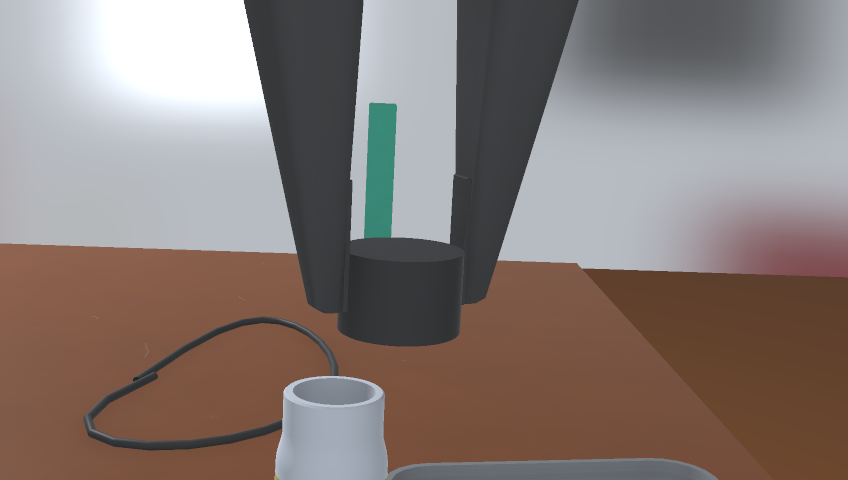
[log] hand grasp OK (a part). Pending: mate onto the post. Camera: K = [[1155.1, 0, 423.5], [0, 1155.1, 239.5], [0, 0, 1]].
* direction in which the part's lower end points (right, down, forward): [-0.05, 0.98, 0.19]
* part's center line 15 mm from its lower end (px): [400, 280]
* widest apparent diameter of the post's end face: 97 px
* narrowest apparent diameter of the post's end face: 31 px
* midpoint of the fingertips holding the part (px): [398, 305]
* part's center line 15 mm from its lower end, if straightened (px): [400, 280]

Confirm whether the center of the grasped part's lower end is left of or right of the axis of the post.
right

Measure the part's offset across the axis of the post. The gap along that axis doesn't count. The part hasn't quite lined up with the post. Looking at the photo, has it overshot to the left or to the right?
It has overshot to the right.
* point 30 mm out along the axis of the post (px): [337, 293]
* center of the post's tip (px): [334, 391]
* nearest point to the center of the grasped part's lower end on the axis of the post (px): [336, 328]
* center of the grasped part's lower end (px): [398, 329]
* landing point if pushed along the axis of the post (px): [395, 391]
